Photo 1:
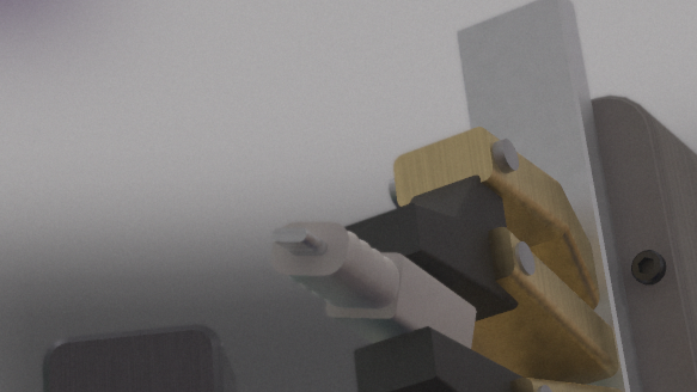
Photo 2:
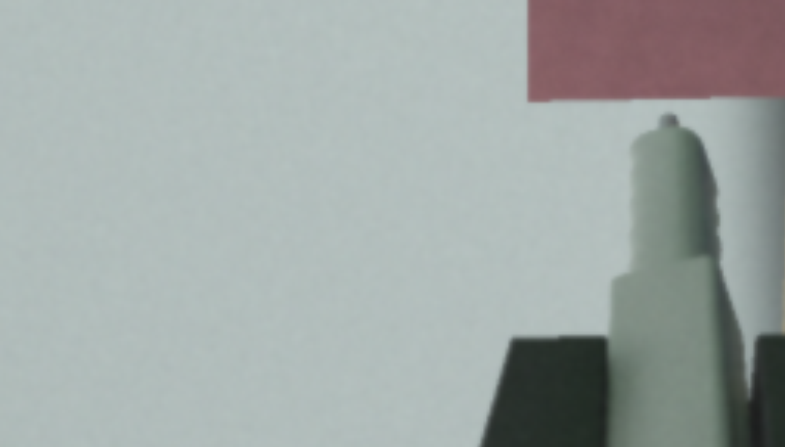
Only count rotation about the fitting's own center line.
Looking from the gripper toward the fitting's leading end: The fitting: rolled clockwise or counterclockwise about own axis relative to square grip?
counterclockwise

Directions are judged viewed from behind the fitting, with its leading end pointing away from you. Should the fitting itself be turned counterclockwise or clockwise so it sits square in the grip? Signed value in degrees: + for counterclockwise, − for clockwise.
-17

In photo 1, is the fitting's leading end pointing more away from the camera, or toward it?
toward
